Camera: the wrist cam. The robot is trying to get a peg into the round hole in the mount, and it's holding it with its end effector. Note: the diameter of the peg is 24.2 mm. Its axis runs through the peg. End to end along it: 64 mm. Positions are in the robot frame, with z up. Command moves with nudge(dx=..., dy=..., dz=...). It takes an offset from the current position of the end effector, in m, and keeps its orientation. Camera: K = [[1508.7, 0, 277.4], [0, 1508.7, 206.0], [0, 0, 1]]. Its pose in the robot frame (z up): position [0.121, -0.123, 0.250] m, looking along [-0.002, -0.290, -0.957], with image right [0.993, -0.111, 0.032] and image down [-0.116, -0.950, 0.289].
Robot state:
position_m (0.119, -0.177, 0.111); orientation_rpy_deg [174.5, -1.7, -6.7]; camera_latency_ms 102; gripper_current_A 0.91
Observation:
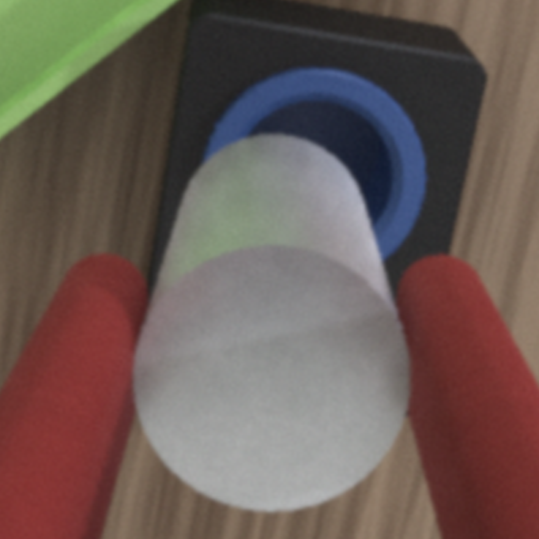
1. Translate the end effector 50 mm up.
nudge(dx=0.000, dy=0.000, dz=0.050)

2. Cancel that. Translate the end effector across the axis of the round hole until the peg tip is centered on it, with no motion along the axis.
nudge(dx=0.007, dy=-0.005, dz=0.000)
